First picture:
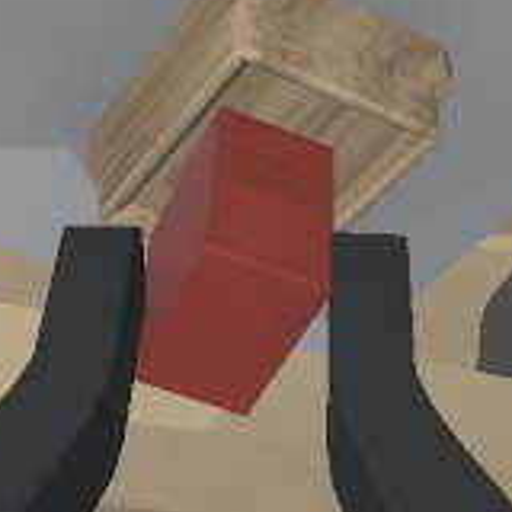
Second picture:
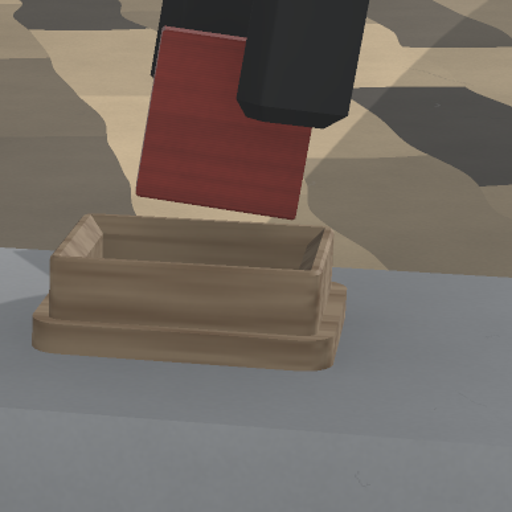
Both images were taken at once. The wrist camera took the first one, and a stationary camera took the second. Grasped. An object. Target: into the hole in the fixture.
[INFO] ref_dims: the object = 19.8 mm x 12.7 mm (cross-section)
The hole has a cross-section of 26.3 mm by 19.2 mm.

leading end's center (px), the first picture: (239, 191)
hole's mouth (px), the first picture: (263, 182)
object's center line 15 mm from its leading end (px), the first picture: (230, 293)
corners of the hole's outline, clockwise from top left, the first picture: (250, 78), (406, 144), (274, 270), (129, 217)
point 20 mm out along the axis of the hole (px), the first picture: (263, 337)
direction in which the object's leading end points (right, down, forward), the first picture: [0.05, -0.62, 0.78]
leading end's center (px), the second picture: (213, 202)
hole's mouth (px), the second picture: (195, 241)
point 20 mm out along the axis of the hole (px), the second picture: (201, 82)
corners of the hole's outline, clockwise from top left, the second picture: (103, 218), (308, 229), (295, 265), (77, 252)
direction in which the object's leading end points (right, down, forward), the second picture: [-0.14, 0.97, 0.21]
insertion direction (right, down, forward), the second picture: [0.01, 0.96, 0.29]
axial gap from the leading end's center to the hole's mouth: 4.1 mm
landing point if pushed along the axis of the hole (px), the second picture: (212, 234)
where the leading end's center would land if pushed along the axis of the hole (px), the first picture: (239, 161)

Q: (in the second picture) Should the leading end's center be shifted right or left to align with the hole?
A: left

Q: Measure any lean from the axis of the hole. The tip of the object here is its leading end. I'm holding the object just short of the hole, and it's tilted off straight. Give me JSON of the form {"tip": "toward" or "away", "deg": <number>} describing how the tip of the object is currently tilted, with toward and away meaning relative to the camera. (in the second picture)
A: {"tip": "toward", "deg": 6}

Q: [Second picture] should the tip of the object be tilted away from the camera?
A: yes

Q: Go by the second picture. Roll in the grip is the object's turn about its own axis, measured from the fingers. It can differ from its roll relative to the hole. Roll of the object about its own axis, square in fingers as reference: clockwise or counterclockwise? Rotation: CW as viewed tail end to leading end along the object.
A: clockwise

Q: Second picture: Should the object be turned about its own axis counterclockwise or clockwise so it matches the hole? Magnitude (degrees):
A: 8° clockwise

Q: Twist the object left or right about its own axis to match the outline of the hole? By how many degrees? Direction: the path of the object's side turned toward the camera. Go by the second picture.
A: 8° left

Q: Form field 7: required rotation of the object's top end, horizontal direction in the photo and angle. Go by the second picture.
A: Left, 7°

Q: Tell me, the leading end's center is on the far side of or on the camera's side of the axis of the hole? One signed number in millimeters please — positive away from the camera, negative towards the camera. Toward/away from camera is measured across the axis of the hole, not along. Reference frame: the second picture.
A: 3.8

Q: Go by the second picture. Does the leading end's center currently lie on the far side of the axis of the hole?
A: yes

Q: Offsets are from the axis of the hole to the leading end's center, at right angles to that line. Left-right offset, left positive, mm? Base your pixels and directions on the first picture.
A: 2.6 mm

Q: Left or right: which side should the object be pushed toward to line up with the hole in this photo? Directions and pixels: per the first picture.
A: right
